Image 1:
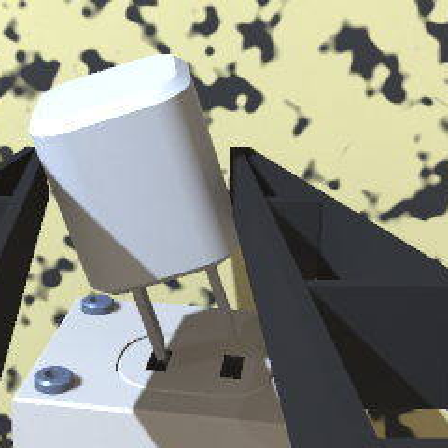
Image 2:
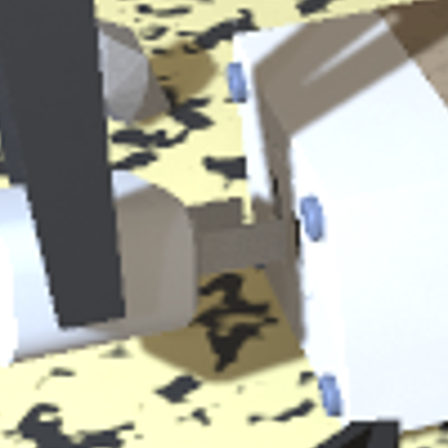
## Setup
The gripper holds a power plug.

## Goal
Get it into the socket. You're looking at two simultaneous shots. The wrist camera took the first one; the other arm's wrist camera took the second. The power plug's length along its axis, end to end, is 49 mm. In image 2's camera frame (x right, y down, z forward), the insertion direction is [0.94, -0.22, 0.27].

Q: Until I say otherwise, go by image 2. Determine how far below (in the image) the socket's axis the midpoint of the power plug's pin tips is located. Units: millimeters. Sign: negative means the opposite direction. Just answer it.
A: 1
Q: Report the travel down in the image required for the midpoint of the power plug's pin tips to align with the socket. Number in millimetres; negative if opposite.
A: -1
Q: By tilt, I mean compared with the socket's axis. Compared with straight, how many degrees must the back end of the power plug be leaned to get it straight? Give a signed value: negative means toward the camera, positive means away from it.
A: +19.9°
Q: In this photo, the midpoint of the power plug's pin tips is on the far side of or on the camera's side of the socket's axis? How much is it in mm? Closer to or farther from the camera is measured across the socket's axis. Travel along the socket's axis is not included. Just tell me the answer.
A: 0 mm
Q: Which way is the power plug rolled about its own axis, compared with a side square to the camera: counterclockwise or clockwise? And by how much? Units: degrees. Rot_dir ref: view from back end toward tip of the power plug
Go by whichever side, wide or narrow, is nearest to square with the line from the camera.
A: clockwise, 19.7 deg
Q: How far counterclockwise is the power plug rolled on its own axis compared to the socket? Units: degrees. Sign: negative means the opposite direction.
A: 11.0
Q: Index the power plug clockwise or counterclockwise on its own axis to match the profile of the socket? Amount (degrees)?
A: clockwise, 11.0 deg
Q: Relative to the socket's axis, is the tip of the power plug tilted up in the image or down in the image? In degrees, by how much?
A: down, 1.0 deg
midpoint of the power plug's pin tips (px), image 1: (196, 340)
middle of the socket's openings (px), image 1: (195, 363)
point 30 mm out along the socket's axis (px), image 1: (198, 196)
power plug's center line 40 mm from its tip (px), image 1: (123, 136)
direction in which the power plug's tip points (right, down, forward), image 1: [0.30, 0.89, 0.34]
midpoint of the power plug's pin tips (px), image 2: (264, 227)
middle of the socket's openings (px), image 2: (287, 217)
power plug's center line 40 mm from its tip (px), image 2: (20, 272)
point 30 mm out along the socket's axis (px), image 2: (91, 257)
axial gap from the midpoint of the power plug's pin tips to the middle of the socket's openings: 4 mm
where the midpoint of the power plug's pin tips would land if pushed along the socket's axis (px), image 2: (288, 222)
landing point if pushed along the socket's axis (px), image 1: (196, 360)
